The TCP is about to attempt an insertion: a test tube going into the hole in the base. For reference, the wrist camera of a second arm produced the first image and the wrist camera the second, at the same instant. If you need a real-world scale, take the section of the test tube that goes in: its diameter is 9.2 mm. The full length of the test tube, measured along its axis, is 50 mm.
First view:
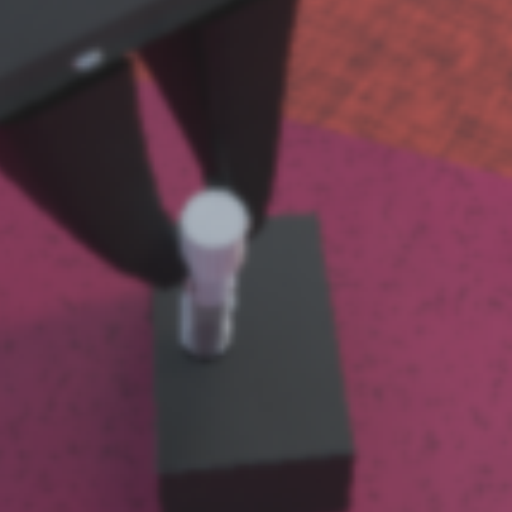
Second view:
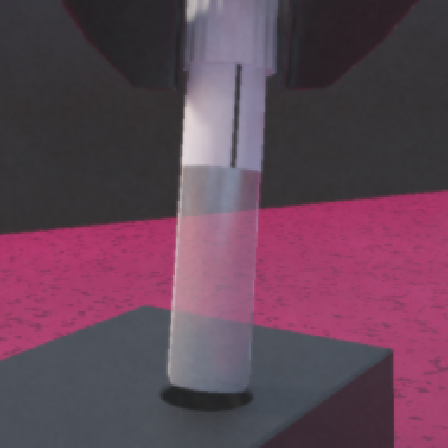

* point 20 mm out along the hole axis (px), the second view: (205, 217)
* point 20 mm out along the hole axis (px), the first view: (204, 281)
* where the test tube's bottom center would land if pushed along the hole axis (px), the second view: (207, 394)
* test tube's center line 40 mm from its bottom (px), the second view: (229, 39)

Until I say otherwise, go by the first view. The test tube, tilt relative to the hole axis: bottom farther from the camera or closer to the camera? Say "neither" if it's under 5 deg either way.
farther

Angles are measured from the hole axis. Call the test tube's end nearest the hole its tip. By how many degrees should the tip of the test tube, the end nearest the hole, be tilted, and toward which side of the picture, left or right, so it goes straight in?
2° to the right
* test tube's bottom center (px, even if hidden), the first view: (205, 339)
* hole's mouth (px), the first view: (206, 341)
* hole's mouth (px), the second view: (206, 394)
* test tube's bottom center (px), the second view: (207, 386)

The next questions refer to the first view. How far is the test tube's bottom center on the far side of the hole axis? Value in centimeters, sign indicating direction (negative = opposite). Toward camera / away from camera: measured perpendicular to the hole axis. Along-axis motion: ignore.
0.00
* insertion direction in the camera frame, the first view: [-0.06, 0.75, 0.66]
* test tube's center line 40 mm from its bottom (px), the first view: (212, 245)
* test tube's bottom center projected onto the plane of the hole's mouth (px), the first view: (205, 342)
